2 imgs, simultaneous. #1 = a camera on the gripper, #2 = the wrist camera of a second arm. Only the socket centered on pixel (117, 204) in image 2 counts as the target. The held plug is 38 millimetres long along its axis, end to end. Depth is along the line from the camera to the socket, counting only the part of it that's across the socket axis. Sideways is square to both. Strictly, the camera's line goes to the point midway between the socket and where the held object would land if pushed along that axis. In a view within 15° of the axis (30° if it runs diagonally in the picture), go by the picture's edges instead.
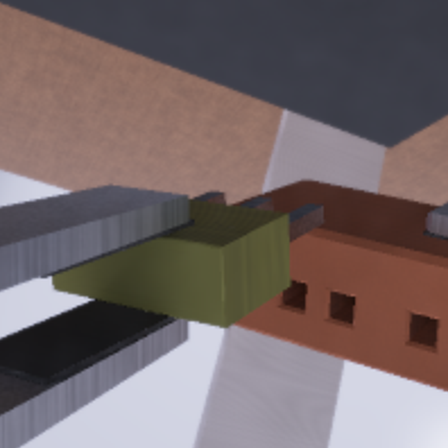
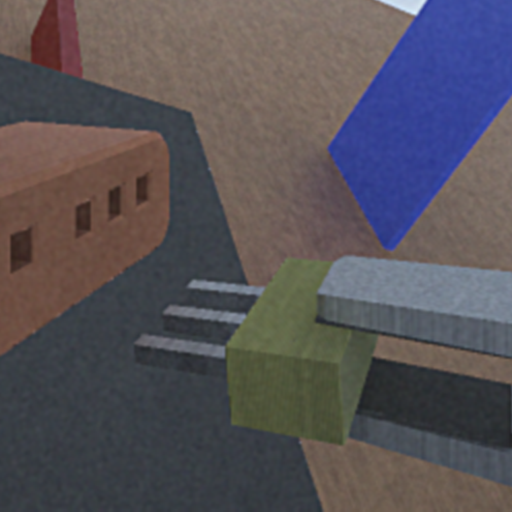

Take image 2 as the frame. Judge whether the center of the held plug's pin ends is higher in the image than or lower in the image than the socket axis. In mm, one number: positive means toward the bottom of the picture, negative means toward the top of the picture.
19.6
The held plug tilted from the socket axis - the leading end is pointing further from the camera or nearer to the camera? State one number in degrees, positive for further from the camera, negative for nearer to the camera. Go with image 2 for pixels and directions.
1
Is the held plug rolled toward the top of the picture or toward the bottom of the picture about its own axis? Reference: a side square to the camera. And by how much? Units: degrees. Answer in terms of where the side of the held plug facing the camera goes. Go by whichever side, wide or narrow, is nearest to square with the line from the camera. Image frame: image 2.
28° down
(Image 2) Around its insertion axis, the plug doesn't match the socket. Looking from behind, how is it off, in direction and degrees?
Counter-clockwise by 4°
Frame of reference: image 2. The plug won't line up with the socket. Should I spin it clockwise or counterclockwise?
Spin it 4° clockwise.
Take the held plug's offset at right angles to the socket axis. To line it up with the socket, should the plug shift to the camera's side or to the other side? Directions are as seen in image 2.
the camera's side
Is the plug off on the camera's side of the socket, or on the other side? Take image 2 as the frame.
the other side
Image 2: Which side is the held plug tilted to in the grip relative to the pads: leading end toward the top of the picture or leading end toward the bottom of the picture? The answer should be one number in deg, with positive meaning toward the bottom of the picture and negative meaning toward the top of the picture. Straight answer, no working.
3
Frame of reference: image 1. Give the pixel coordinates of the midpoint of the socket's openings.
(292, 294)
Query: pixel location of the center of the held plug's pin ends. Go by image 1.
(265, 206)
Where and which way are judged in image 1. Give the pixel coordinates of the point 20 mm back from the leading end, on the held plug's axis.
(203, 236)
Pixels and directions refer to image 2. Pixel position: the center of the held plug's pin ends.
(166, 318)
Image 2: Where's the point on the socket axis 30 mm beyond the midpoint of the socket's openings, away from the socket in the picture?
(259, 222)
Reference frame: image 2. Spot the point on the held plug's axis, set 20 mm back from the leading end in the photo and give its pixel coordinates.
(263, 330)
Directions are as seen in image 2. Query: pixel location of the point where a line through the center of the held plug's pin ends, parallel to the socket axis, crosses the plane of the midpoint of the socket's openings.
(121, 309)
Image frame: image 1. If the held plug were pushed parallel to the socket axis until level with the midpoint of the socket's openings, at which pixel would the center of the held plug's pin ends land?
(292, 196)
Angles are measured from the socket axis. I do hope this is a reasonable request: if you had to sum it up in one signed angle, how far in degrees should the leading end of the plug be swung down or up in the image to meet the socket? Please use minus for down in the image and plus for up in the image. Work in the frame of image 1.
-3°
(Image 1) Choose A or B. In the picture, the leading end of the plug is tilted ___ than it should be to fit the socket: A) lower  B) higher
B
